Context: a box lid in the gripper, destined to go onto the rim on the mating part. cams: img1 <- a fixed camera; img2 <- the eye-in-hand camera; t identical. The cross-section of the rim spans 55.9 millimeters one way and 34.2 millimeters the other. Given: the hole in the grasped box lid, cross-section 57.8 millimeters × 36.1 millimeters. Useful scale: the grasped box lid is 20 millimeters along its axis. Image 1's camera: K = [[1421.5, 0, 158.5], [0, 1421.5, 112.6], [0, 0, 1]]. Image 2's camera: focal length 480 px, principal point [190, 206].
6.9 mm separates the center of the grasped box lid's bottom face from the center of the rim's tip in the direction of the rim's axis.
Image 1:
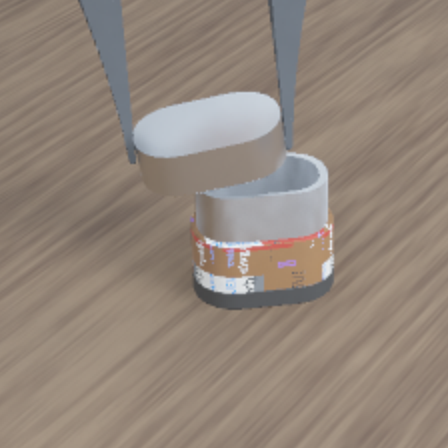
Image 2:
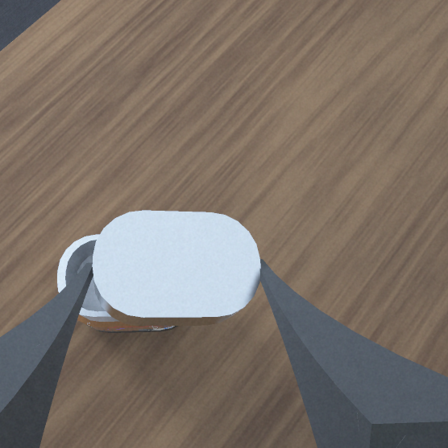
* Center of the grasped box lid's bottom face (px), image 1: [213, 162]
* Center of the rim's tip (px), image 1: [260, 175]
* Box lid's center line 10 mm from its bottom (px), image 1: [209, 142]
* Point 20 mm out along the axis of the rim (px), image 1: [259, 133]
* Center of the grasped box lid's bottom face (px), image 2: [172, 275]
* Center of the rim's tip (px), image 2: [125, 273]
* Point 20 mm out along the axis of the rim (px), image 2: [120, 263]
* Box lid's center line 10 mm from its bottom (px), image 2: [175, 268]
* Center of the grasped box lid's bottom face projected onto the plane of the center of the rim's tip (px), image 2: [172, 278]
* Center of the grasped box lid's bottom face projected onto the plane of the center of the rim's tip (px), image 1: [214, 177]
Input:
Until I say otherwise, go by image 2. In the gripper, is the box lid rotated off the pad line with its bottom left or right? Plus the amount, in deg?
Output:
8° left
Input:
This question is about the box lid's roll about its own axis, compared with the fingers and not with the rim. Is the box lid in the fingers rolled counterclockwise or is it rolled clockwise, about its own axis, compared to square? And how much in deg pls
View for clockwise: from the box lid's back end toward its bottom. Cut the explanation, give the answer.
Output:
0°
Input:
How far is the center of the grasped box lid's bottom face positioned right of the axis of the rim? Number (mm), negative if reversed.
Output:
19.3
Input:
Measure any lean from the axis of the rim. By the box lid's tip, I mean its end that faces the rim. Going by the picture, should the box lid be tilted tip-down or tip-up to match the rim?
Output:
tip-up
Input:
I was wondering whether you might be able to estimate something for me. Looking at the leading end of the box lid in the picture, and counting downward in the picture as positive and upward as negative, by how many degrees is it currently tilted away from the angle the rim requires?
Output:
+4°
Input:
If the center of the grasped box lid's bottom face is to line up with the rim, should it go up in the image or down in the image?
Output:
Up
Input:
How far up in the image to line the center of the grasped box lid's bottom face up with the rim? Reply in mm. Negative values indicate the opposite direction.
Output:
1.9
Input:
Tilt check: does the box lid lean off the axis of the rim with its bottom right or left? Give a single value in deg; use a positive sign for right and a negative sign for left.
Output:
-8
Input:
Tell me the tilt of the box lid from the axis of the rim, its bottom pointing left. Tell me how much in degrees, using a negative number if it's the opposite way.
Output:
8
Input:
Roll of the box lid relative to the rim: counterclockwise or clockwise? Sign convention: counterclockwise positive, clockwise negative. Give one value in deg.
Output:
0
